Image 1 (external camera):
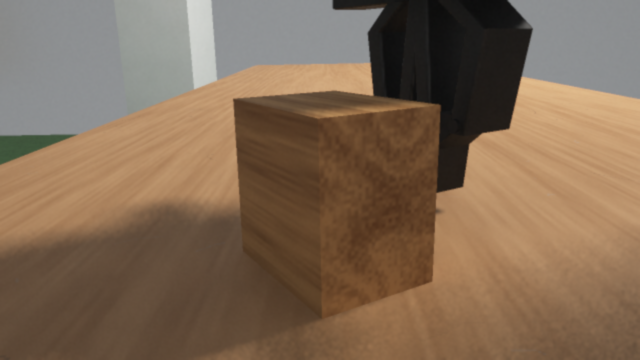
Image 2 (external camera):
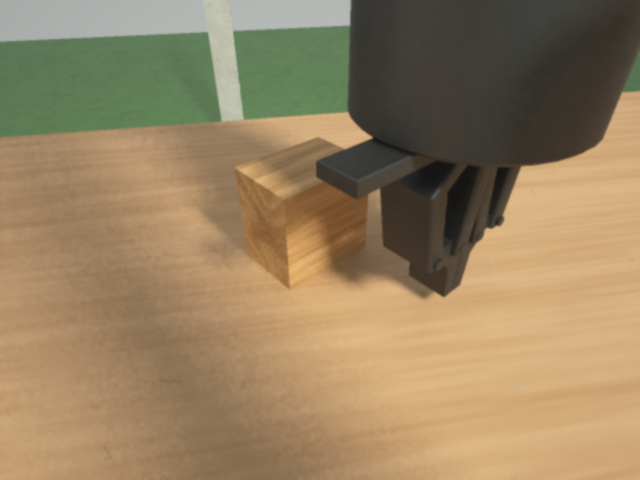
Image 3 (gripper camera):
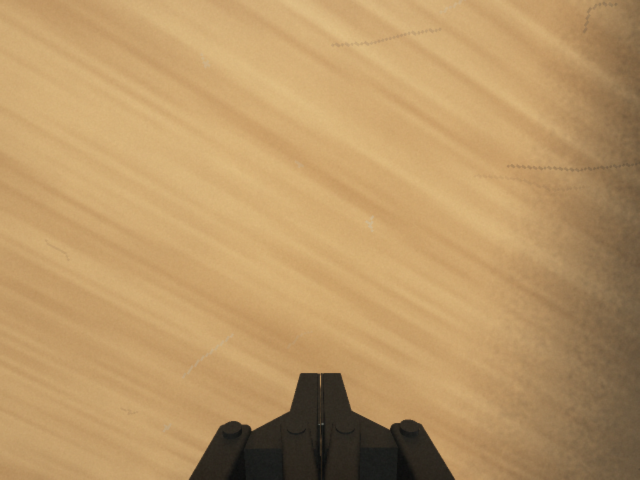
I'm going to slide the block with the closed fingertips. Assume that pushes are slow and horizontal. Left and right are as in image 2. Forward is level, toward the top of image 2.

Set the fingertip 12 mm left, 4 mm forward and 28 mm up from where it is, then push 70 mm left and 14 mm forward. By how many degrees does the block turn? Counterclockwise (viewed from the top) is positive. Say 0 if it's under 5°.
-37
